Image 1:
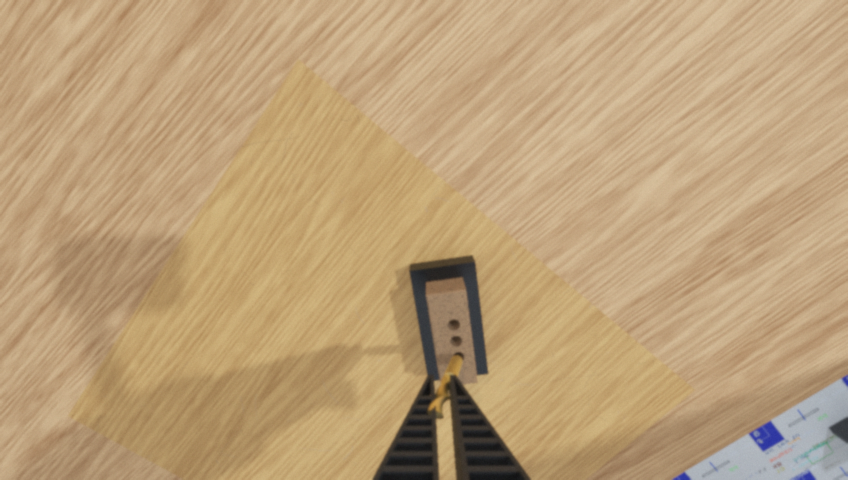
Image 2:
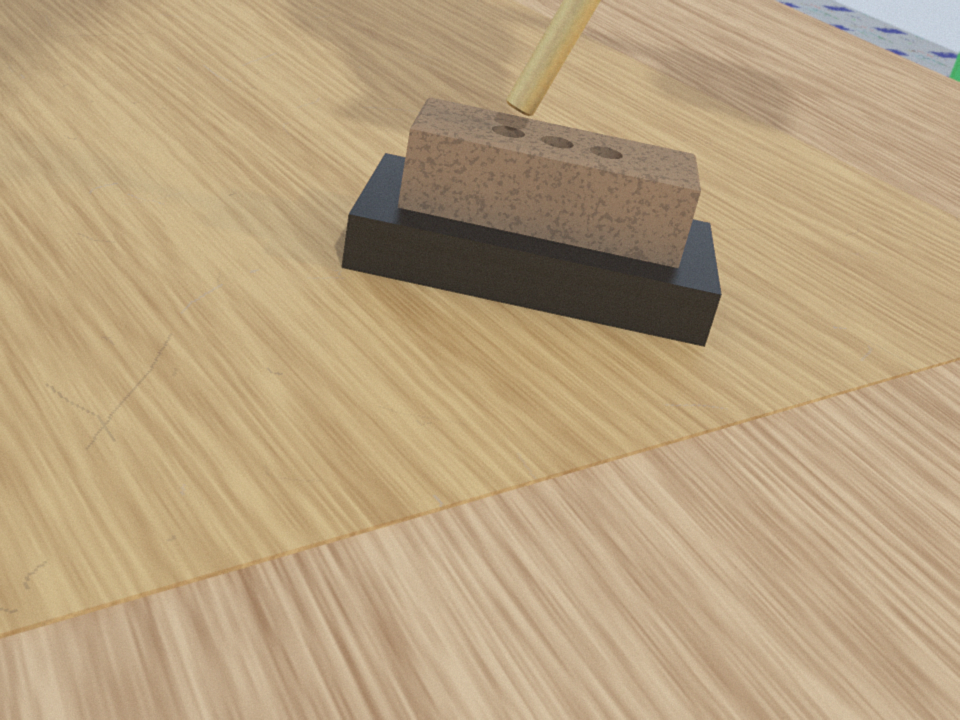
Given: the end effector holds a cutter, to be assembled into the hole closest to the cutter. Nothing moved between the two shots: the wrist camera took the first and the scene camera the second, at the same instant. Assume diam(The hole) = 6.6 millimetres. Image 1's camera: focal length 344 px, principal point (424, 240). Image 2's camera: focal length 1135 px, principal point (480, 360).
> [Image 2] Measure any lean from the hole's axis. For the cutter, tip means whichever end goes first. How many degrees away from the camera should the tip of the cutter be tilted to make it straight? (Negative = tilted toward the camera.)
9.6°
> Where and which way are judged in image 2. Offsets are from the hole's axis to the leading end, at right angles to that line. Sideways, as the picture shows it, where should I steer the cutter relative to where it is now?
Further left
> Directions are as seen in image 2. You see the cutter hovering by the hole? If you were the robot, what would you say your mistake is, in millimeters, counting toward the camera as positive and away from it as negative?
-1.2 mm
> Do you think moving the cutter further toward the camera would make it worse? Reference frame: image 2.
No
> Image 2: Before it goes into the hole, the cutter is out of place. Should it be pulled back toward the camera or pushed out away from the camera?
Pulled back
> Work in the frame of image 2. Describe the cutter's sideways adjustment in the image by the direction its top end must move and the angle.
Left, 19.1°
